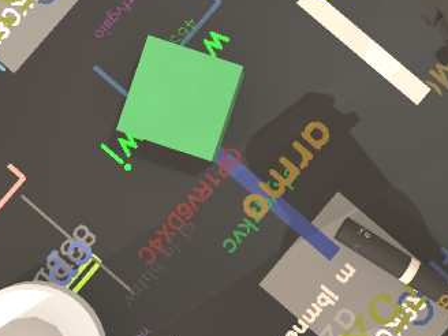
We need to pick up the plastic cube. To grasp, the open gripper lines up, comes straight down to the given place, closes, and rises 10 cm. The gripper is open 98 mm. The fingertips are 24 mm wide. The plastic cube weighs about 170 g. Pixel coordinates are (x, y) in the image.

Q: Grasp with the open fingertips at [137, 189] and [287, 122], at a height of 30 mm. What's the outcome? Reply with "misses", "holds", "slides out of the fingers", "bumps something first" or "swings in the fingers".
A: slides out of the fingers
